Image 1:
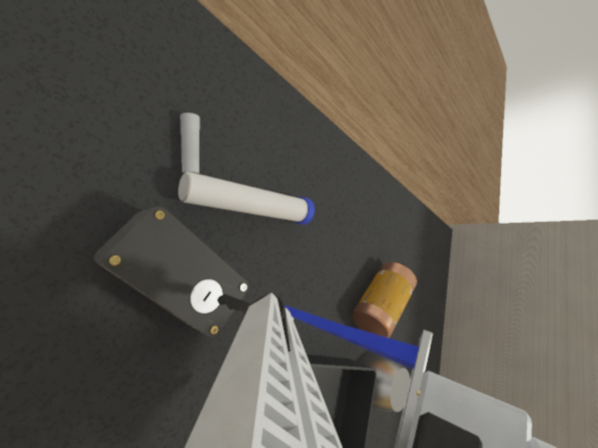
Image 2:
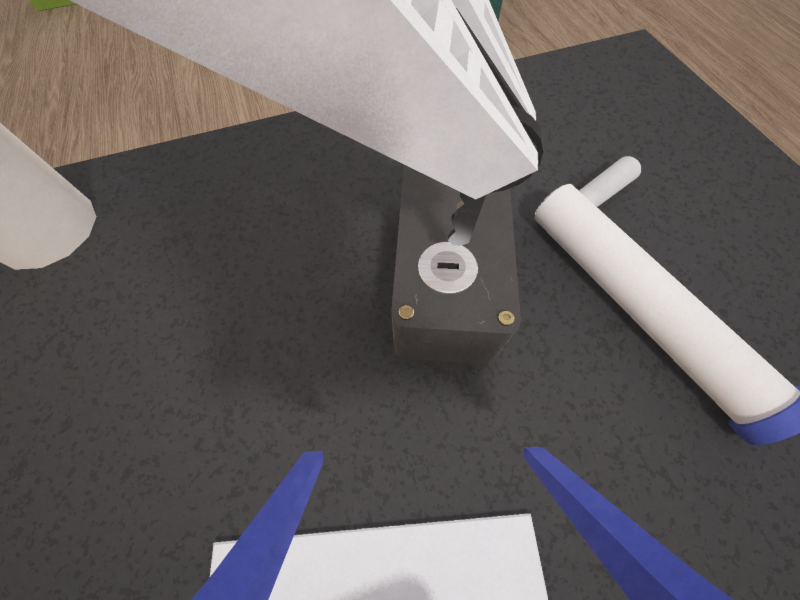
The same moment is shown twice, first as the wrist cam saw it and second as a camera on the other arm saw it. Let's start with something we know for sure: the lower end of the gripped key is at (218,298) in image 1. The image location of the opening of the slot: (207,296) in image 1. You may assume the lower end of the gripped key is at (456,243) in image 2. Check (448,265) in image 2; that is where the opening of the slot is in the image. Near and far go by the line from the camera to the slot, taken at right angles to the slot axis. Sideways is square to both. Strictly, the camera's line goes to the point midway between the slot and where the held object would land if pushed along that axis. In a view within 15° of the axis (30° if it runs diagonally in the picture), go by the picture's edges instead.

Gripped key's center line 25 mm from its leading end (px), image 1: (242,307)
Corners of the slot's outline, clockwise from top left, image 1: (209,290), (212,292), (204,302), (202,300)
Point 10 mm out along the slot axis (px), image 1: (213,298)
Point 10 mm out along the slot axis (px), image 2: (451,251)
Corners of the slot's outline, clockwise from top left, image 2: (437,262), (458,263), (458,269), (437,268)
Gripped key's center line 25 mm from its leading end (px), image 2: (468,201)
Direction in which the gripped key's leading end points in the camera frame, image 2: [0.01, 0.31, 0.95]
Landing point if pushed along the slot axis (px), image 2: (451,266)
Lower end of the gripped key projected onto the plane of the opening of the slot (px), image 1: (208,294)
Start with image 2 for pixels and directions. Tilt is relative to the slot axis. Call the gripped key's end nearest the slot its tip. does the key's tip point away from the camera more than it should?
yes
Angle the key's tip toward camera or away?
toward
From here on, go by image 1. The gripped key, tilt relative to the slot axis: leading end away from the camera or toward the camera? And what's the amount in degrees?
Toward, 7.3°
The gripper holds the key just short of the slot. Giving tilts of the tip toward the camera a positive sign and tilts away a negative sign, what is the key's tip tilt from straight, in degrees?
+7.3°
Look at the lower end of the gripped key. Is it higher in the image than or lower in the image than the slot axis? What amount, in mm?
Higher, 1.2 mm
